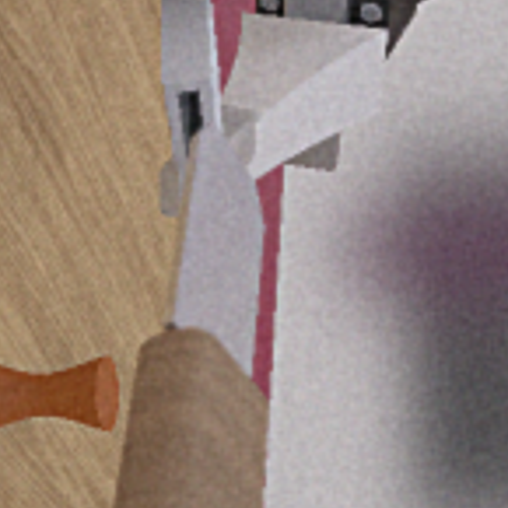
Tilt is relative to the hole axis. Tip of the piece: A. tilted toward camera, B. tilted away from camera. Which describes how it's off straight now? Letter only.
B

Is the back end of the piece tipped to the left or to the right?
left

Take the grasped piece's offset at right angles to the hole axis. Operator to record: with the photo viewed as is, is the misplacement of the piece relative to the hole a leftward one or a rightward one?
Rightward

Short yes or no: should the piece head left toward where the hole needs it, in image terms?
Yes

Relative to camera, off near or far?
Near

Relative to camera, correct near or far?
Far

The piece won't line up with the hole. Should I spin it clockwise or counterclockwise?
Spin it 24° clockwise.
